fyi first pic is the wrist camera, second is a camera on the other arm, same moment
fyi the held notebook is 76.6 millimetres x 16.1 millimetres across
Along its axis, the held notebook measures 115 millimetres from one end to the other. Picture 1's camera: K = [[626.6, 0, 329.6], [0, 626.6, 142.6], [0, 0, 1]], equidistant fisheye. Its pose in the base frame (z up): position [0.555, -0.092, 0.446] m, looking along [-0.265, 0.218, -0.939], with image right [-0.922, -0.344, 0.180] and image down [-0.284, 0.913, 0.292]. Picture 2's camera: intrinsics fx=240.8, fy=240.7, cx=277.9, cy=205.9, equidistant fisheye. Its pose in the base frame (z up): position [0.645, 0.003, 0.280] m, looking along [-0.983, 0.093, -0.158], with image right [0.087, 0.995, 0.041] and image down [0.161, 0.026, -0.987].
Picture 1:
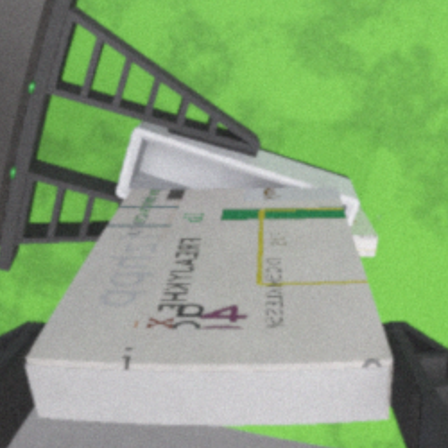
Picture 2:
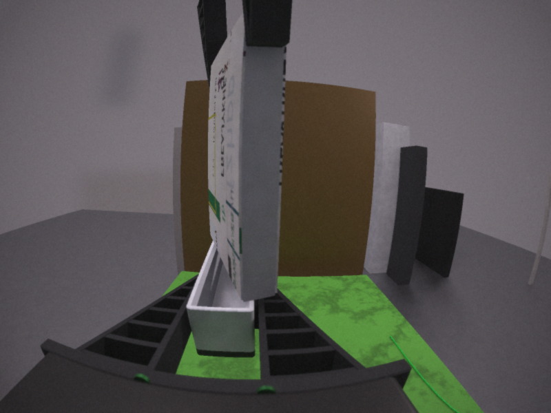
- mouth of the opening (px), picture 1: [237, 199]
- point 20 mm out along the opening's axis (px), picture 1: [234, 218]
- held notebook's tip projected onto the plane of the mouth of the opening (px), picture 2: [235, 259]
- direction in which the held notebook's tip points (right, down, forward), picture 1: [-0.09, -0.25, 0.96]
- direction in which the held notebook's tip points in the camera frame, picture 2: [-0.04, 0.97, 0.26]
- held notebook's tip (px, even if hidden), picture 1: [234, 207]
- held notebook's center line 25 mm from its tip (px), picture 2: [234, 216]

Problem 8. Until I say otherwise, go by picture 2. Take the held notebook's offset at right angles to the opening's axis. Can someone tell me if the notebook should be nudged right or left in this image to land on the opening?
It should be nudged left.

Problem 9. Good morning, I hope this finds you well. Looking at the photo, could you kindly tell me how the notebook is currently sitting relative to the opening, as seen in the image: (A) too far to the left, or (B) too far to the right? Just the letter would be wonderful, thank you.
B
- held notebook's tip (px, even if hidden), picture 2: [235, 259]

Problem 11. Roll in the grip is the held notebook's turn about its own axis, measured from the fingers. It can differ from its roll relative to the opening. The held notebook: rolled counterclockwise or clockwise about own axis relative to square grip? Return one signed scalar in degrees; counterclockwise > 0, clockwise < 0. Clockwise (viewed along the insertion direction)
0

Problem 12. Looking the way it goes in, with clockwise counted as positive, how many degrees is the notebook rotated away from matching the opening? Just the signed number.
-19

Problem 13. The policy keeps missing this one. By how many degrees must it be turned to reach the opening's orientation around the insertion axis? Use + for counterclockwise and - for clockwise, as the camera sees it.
-19°
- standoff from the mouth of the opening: 0.2 mm
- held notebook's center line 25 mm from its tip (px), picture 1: [230, 233]
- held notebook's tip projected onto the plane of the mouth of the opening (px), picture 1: [234, 207]
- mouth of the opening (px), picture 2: [229, 259]
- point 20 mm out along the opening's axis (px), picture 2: [228, 225]
